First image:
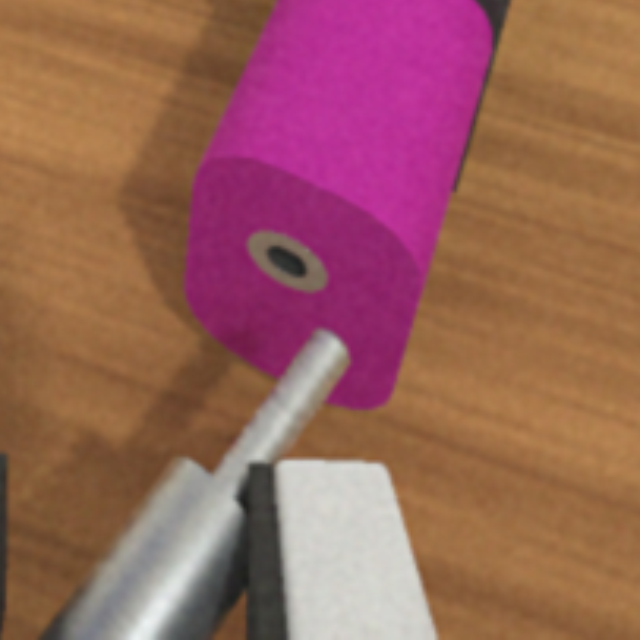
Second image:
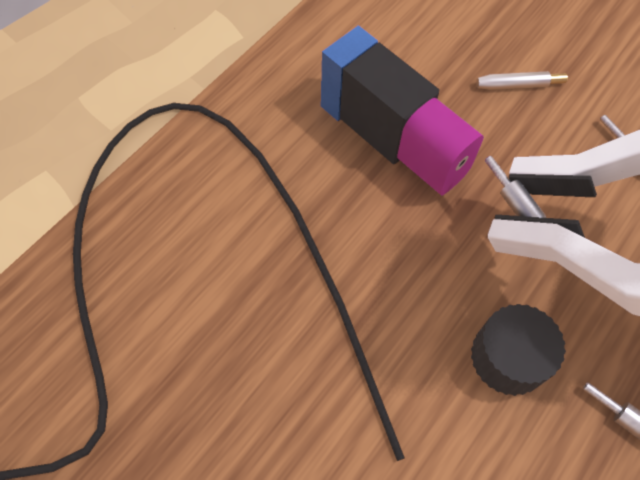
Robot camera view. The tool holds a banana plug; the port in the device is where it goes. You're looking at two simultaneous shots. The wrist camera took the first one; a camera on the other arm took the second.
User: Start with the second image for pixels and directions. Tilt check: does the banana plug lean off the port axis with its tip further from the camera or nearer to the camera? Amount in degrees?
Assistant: Further, 8.3°
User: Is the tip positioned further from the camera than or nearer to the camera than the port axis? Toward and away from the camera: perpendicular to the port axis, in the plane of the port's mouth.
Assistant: Nearer
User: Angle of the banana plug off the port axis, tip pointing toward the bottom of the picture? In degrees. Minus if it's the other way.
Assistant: -13.1
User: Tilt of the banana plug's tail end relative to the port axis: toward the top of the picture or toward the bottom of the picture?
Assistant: Down
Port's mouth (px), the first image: x=287, y=261
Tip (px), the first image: x=335, y=342
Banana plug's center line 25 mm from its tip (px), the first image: x=163, y=585
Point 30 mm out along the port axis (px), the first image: x=164, y=578
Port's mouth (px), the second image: x=461, y=163
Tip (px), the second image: x=487, y=158
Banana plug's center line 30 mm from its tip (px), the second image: x=524, y=207
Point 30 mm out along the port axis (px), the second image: x=510, y=202
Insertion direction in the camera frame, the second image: [-0.68, -0.66, 0.32]
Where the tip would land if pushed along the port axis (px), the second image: x=474, y=147
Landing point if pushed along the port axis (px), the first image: x=361, y=263
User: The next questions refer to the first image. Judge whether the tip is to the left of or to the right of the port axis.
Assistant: Right
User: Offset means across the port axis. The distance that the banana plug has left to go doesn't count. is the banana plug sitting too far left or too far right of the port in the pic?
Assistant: too far right
